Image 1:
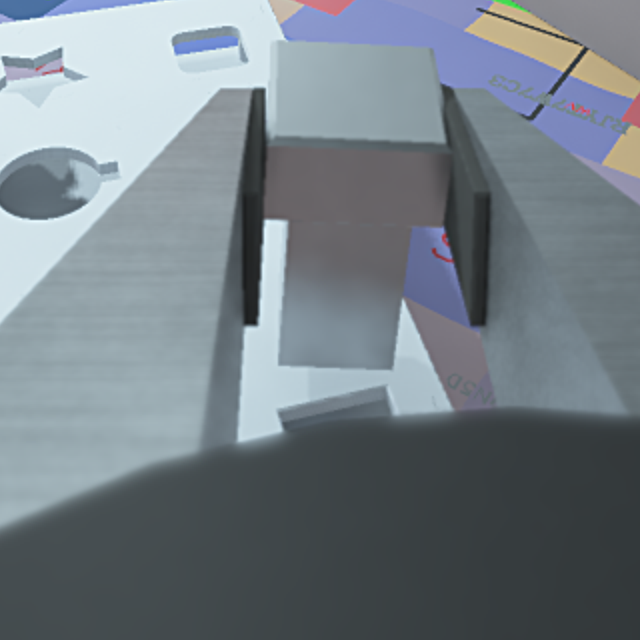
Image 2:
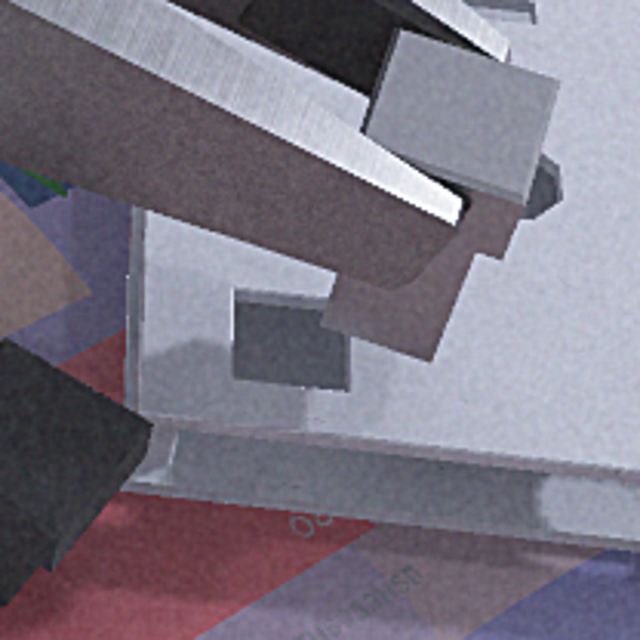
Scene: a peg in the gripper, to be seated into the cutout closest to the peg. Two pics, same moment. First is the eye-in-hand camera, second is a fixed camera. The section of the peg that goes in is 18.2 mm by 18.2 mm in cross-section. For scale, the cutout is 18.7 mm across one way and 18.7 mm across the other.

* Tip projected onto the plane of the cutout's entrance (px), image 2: (372, 352)
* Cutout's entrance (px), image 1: (349, 445)
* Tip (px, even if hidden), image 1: (333, 328)
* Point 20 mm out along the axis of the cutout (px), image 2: (313, 258)
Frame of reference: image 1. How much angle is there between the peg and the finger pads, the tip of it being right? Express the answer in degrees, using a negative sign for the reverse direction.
-3
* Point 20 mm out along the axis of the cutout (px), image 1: (352, 359)
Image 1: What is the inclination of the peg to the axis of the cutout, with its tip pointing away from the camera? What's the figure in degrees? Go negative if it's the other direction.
-2
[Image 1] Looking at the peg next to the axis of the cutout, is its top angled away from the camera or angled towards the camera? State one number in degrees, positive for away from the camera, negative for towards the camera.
2
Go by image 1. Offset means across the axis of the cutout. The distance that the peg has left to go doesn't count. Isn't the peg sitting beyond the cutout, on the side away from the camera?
Yes
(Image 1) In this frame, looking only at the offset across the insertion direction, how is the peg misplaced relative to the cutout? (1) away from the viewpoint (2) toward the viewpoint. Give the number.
1
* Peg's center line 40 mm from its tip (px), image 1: (352, 133)
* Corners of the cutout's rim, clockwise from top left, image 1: (278, 410), (386, 386), (425, 483), (309, 512)
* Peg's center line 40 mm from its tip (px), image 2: (446, 145)
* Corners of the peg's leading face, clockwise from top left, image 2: (351, 252), (447, 284), (424, 360), (326, 326)
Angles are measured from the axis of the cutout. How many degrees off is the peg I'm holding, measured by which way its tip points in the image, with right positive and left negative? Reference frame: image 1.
-3°
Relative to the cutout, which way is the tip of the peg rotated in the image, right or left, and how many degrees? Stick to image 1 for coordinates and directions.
Left, 3 degrees
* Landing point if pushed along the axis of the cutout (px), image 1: (332, 378)
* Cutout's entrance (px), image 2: (290, 338)
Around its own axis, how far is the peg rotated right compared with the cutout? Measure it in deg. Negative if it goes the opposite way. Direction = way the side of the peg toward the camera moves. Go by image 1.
-15
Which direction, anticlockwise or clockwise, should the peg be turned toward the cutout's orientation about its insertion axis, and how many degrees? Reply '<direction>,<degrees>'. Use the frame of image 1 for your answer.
anticlockwise,15
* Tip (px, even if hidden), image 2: (387, 305)
